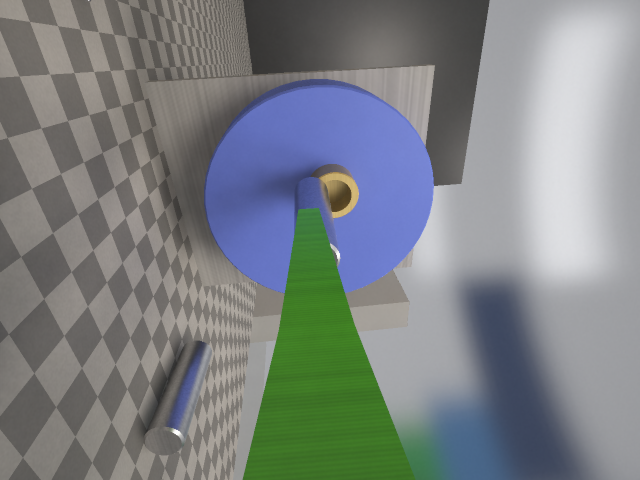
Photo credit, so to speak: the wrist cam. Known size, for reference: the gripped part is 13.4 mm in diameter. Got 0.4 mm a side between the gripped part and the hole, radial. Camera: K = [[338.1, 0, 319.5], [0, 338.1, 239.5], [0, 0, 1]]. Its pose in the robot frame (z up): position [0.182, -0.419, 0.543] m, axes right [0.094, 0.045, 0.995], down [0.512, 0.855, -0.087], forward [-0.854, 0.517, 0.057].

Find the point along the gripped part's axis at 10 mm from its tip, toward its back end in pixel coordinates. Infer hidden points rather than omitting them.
[312, 203]
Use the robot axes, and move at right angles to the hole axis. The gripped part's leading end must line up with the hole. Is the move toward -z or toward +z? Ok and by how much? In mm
+z, 9.3 mm
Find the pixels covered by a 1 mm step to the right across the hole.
2.5
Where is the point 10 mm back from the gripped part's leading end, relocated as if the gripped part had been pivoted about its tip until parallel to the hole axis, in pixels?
[313, 202]
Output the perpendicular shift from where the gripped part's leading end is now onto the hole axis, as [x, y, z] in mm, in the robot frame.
[0.0, 3.0, 9.3]
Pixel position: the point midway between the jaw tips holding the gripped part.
[310, 237]
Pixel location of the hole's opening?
[334, 196]
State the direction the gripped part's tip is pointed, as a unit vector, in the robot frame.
[-1.00, -0.04, 0.04]
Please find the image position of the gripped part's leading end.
[311, 191]
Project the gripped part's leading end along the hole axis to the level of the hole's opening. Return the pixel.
[311, 191]
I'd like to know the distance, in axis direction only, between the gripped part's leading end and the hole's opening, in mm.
0.5 mm
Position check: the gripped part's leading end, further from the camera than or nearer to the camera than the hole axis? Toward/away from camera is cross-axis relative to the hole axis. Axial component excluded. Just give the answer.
nearer
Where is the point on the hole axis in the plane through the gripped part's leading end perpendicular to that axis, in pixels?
[334, 196]
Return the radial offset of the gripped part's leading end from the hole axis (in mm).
9.8 mm
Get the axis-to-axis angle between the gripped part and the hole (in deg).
3°
